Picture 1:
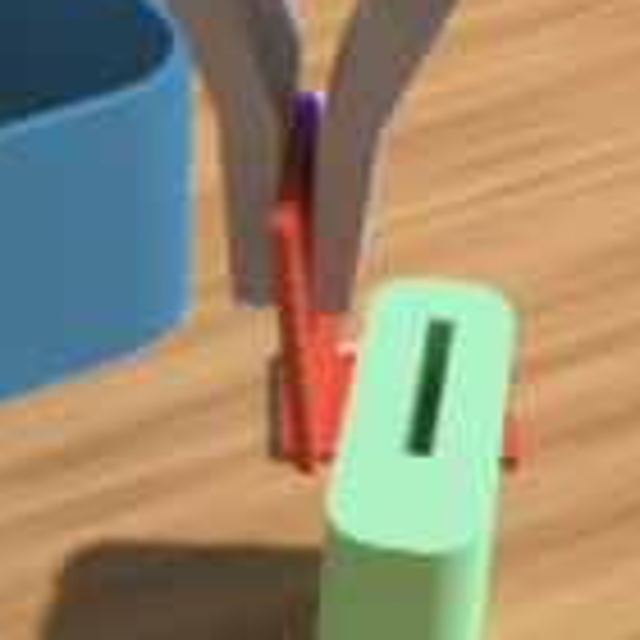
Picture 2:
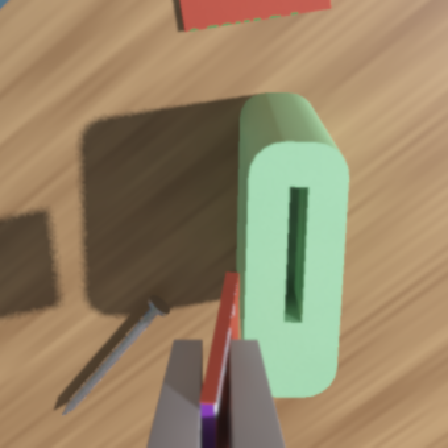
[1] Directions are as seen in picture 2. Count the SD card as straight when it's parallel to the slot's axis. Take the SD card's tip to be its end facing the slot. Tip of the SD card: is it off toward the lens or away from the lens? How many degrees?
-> Toward the lens, 3°

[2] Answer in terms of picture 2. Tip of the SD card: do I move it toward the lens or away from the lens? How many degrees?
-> Away from the lens, 3°

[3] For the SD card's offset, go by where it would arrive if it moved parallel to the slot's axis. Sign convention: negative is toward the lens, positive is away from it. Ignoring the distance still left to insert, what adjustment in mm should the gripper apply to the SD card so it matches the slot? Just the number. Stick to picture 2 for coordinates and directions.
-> -10.2

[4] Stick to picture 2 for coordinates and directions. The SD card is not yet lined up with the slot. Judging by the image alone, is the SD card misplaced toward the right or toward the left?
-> Toward the left

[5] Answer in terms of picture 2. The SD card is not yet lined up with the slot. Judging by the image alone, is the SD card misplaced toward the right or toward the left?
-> Toward the left

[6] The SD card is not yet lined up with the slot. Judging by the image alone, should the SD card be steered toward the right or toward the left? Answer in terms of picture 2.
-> Toward the right

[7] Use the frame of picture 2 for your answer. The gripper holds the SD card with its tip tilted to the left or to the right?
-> The tip is tilted to the right.
